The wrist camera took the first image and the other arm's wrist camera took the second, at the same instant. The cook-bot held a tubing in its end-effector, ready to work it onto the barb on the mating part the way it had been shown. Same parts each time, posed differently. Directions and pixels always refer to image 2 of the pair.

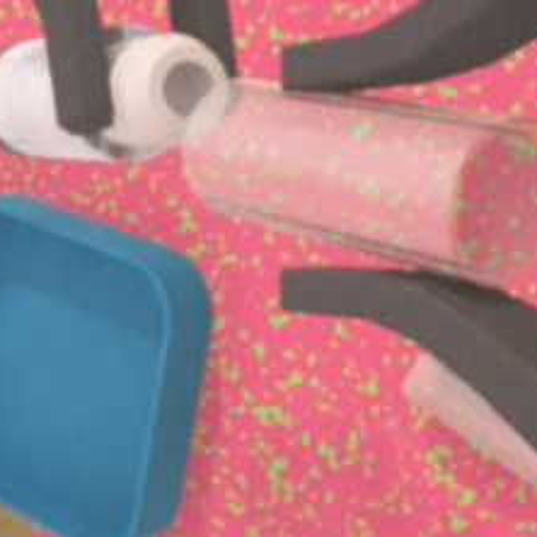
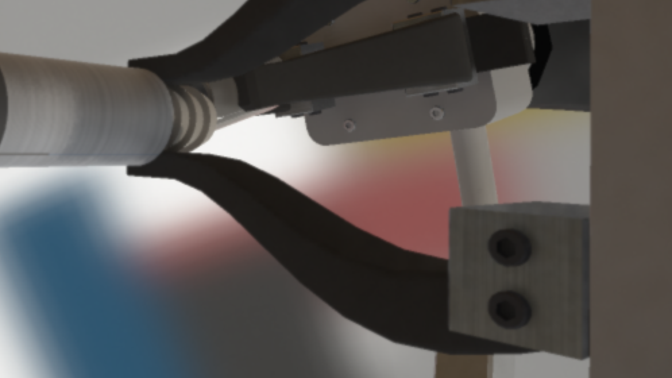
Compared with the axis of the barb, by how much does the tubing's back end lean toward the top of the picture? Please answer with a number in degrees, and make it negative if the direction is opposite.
11
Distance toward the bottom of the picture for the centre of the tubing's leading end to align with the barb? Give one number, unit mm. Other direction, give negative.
3.9
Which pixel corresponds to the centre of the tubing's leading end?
[180, 104]
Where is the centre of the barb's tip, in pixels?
[195, 120]
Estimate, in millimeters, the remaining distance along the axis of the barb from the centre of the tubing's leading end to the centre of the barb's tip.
4.8 mm

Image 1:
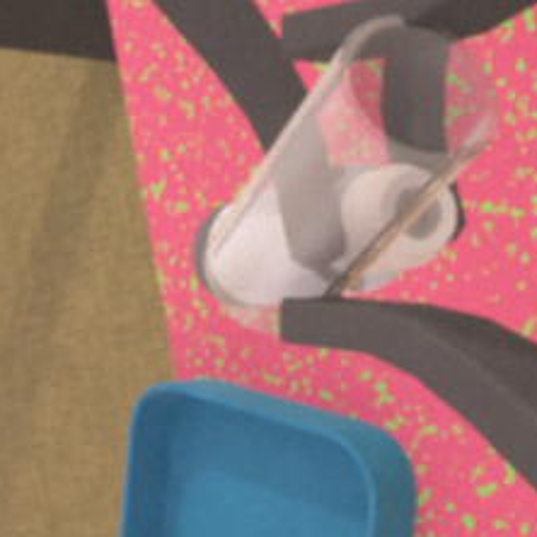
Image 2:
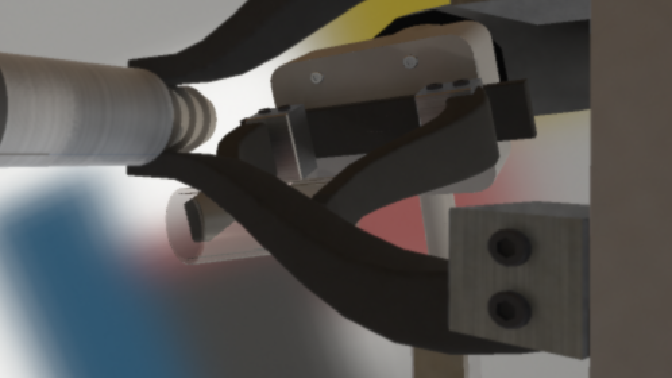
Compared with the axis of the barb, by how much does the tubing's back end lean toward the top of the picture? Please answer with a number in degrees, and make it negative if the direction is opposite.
2
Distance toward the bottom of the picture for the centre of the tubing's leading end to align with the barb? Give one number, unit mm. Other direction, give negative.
-27.0
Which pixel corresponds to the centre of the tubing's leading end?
[183, 226]
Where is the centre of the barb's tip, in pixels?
[195, 120]
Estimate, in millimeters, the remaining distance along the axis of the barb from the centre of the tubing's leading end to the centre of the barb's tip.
3.6 mm

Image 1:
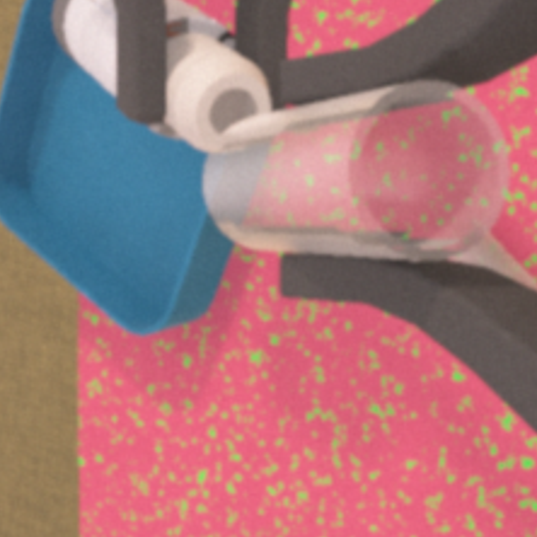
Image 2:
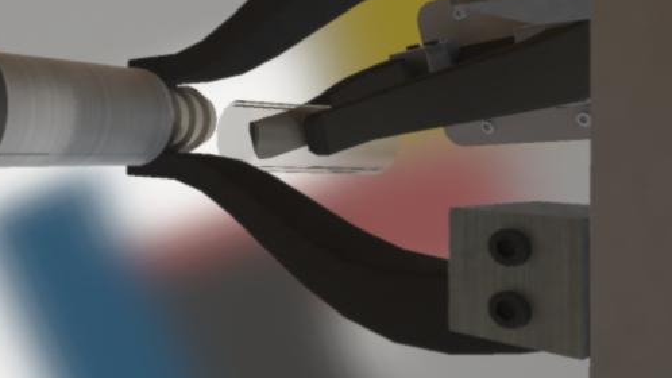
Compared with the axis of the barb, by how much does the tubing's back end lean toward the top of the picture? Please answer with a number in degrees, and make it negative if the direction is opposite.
-1
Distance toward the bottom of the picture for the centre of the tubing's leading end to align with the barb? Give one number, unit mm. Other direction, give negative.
-3.6
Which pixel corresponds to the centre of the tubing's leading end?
[236, 135]
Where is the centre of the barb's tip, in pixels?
[195, 120]
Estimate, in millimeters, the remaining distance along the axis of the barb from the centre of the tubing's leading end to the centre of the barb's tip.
23.4 mm

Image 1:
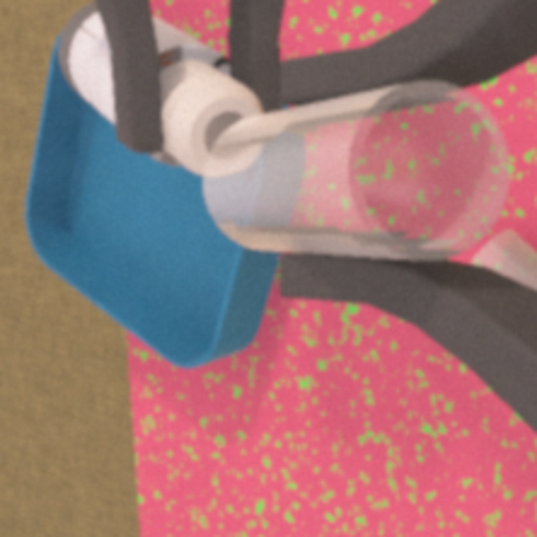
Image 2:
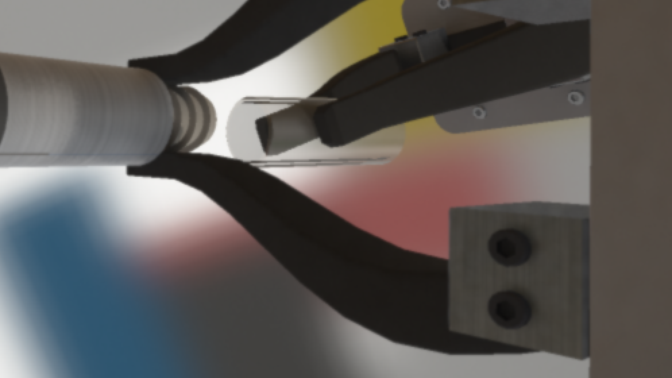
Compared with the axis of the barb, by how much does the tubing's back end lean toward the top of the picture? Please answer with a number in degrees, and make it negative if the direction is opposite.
2
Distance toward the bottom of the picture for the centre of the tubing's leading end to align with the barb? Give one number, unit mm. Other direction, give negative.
-2.6
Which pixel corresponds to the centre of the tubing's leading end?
[247, 132]
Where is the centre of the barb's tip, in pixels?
[195, 120]
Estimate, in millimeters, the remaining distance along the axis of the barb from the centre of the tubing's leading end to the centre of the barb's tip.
24.4 mm
